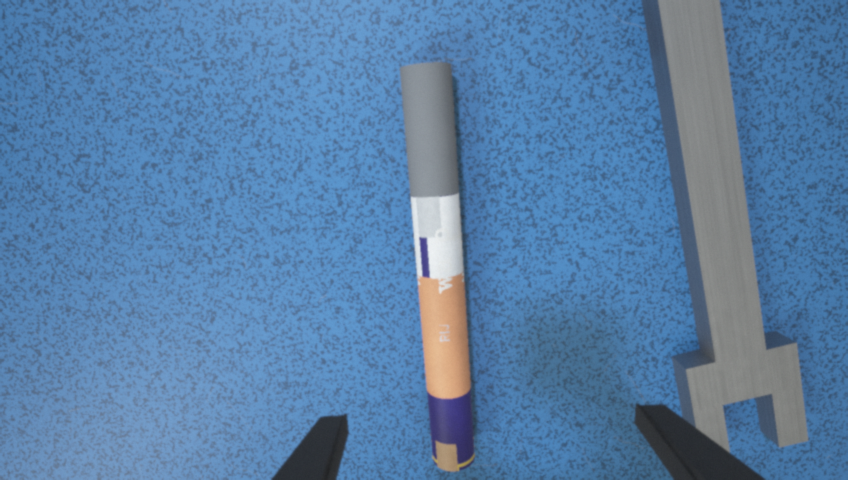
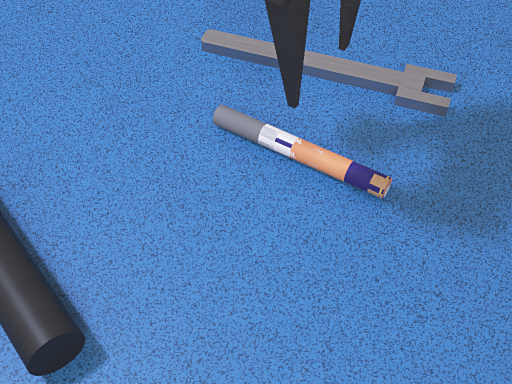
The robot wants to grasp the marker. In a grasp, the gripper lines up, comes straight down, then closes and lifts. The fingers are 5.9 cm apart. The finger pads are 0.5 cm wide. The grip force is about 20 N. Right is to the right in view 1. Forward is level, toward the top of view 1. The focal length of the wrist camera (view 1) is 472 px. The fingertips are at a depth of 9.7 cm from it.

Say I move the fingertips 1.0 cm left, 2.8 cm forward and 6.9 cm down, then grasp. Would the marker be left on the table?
No.

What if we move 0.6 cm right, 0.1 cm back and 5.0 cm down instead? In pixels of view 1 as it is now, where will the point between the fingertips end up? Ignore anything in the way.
[490, 327]

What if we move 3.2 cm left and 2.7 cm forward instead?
[330, 294]
